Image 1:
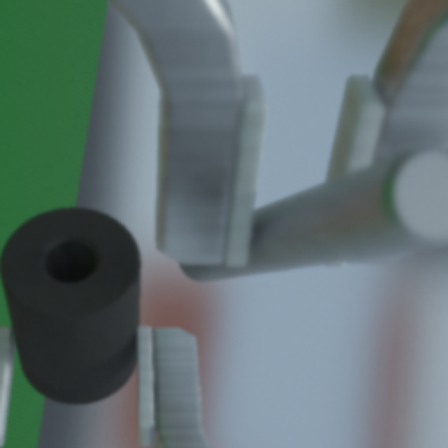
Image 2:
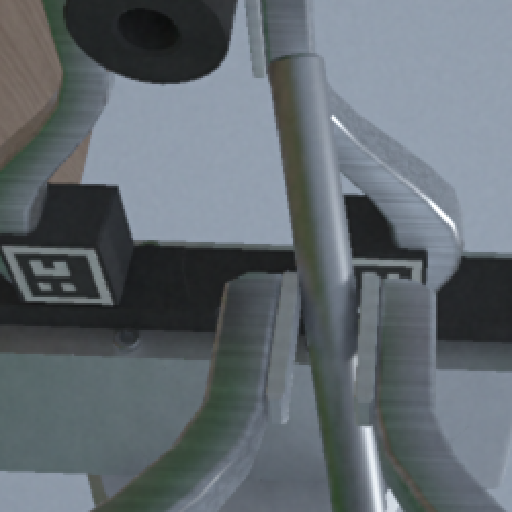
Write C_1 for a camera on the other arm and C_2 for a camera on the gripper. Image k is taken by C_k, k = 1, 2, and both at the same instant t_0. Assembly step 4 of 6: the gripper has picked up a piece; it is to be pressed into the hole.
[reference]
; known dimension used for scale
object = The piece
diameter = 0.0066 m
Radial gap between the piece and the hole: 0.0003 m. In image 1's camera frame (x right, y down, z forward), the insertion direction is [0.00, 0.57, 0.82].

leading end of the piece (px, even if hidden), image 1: (201, 257)
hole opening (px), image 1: (70, 259)
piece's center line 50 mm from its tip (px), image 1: (399, 204)
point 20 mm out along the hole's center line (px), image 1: (59, 153)
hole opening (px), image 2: (147, 33)
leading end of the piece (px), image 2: (295, 58)
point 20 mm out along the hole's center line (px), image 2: (115, 174)
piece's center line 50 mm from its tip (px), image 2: (355, 481)
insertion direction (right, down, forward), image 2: [0.03, -0.85, 0.53]
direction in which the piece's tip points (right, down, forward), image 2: [-0.14, -0.99, -0.01]
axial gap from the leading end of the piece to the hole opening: 2.0 mm
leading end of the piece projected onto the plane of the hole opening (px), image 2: (296, 45)
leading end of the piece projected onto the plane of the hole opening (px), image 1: (199, 266)
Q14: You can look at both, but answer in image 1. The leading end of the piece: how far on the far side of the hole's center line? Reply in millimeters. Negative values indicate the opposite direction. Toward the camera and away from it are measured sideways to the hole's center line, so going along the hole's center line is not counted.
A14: -0.8
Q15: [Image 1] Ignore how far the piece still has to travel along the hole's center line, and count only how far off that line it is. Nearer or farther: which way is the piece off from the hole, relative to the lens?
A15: Nearer
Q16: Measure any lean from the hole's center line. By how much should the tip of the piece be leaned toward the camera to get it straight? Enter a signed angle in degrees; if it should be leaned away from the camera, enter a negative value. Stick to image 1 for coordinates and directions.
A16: 33°
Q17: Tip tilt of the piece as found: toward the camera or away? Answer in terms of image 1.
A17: As found, the tip is tilted 33° away from the camera.
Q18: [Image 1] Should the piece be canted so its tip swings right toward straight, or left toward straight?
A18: Right
